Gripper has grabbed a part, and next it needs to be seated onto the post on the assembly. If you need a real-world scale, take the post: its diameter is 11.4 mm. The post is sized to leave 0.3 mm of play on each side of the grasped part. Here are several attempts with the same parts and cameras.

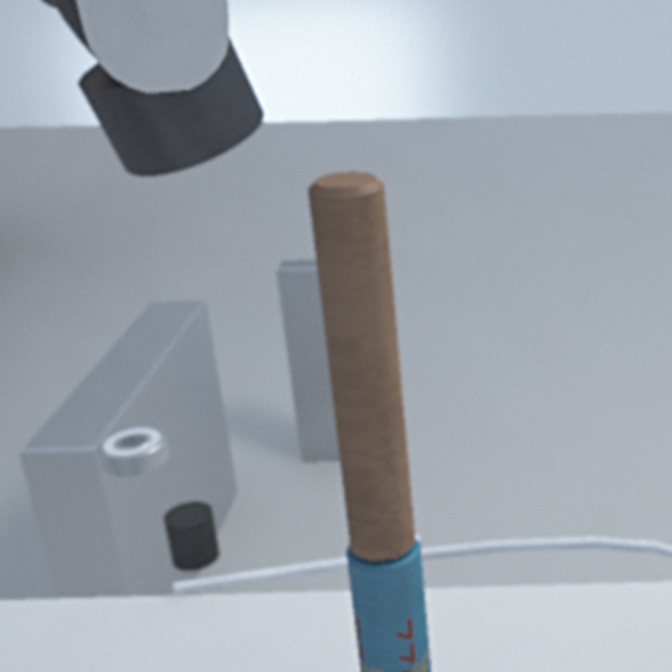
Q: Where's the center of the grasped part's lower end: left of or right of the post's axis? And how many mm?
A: left, 20.9 mm
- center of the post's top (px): [345, 179]

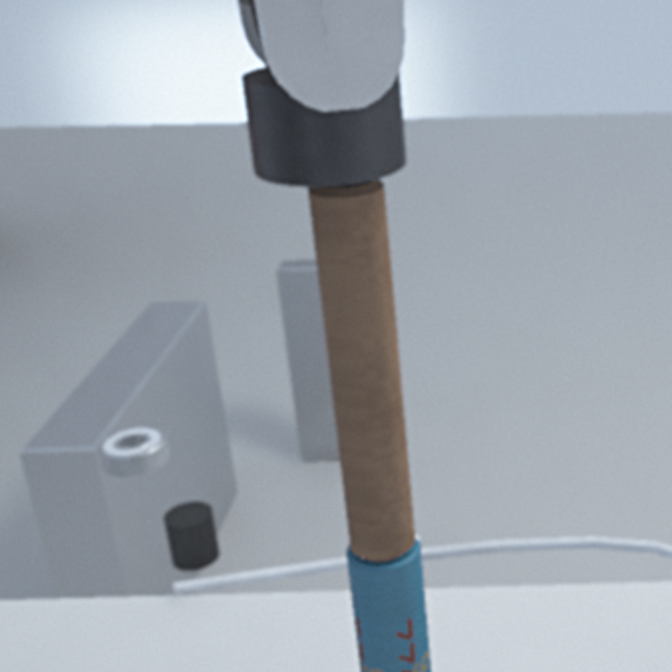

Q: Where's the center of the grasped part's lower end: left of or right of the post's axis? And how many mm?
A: left, 1.8 mm
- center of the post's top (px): [345, 179]

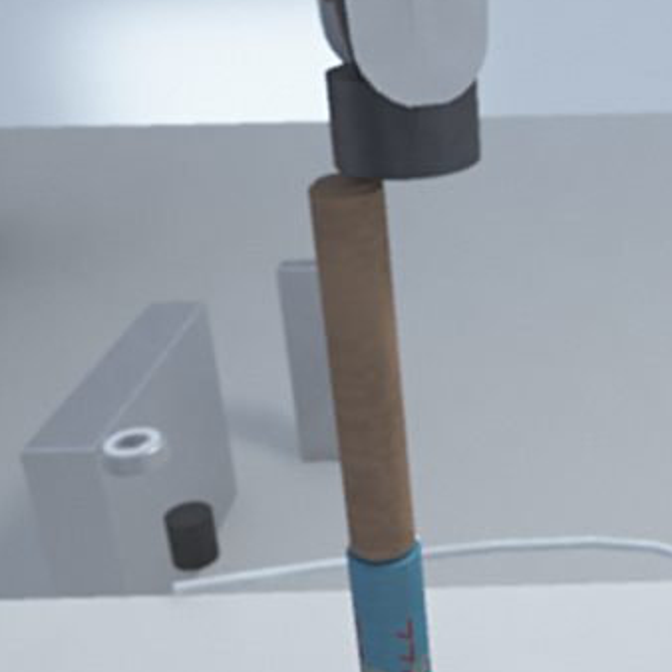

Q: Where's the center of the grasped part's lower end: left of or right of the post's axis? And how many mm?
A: right, 9.6 mm
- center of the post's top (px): [345, 179]
